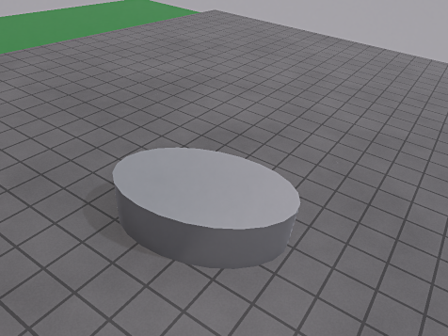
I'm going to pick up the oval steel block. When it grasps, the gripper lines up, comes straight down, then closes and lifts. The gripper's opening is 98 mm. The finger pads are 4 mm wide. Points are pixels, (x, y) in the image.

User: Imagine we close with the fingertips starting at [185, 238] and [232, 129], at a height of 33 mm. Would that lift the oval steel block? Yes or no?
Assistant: No
